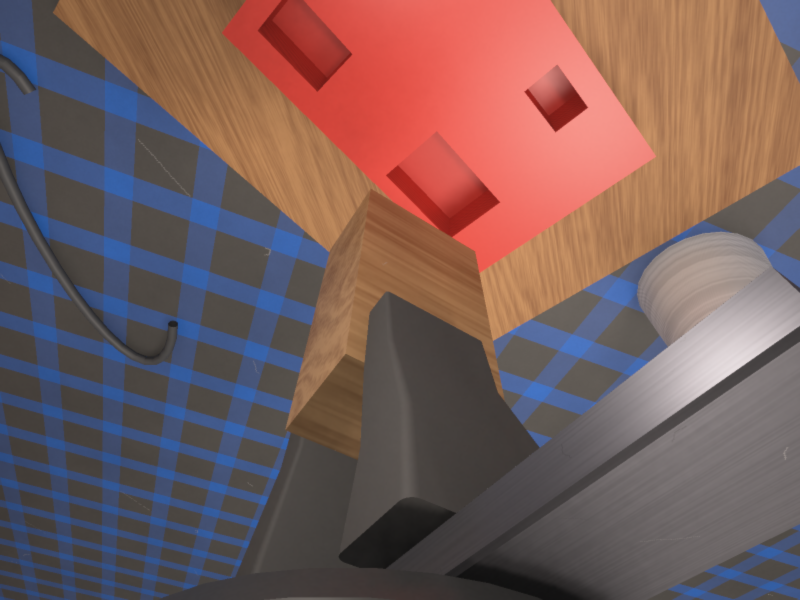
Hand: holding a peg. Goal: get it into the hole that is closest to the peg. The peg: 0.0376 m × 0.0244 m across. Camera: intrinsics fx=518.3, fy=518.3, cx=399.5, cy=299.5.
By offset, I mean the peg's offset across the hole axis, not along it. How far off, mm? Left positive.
12.6 mm

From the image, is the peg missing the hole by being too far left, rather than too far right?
Yes

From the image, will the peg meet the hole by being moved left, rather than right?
No

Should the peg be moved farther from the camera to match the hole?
Yes

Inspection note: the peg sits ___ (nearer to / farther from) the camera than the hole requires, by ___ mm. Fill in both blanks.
Nearer to, 13.9 mm

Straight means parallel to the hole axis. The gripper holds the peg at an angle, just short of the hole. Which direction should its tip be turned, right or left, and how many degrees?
Right, 4 degrees

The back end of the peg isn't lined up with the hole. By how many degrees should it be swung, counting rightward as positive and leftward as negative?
-4°

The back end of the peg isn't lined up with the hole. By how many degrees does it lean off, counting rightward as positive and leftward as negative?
+4°

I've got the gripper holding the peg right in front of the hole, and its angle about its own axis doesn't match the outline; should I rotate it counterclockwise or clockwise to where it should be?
Rotate it 14° clockwise.

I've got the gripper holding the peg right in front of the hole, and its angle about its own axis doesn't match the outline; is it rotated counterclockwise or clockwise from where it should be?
It's rotated 14° counterclockwise from where it should be.

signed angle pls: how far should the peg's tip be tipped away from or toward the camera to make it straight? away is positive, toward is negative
-3°

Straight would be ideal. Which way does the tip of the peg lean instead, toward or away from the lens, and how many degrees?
Away from the lens, 3°

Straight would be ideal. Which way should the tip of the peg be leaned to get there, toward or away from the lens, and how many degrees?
Toward the lens, 3°
